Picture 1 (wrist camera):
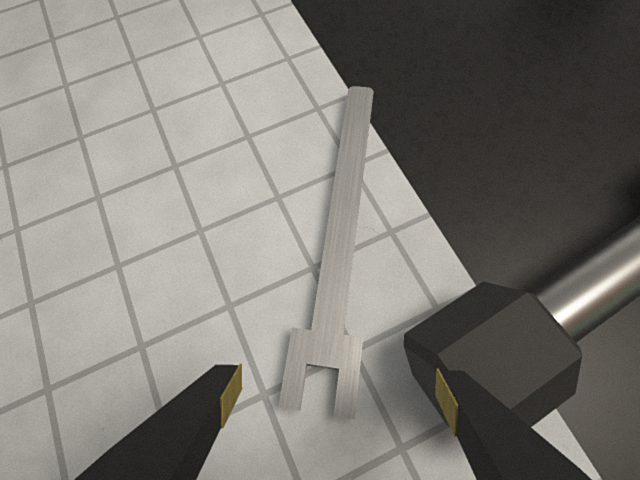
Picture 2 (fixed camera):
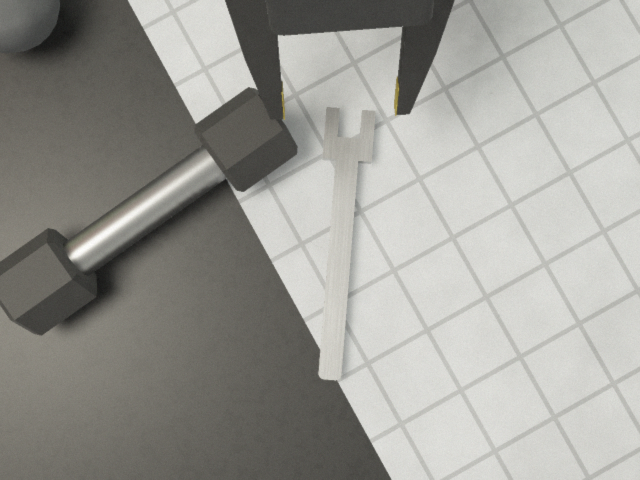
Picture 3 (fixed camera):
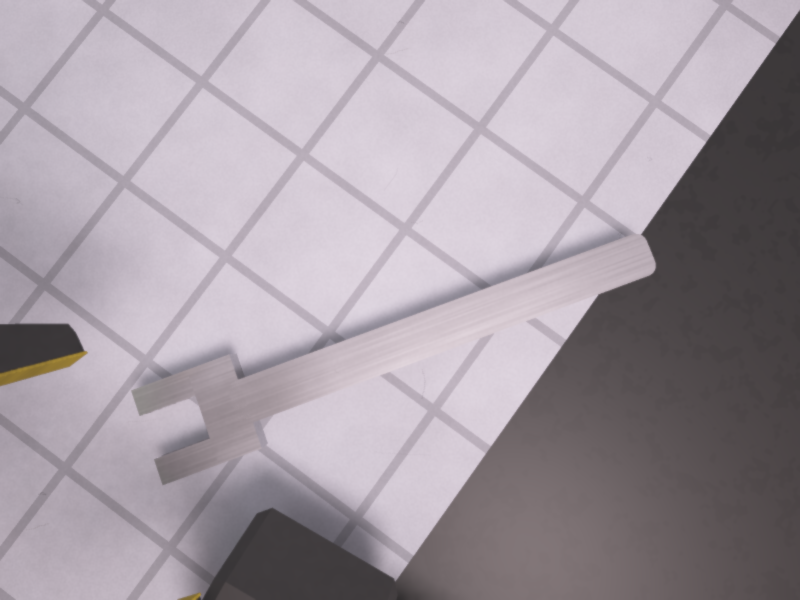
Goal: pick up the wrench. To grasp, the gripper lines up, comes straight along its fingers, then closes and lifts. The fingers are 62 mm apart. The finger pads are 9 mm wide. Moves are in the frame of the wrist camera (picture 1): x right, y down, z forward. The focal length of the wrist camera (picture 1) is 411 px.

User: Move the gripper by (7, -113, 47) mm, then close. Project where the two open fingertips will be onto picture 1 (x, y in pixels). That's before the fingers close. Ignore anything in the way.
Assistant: (278, 82) and (421, 81)

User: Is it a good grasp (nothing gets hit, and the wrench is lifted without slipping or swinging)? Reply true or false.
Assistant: false
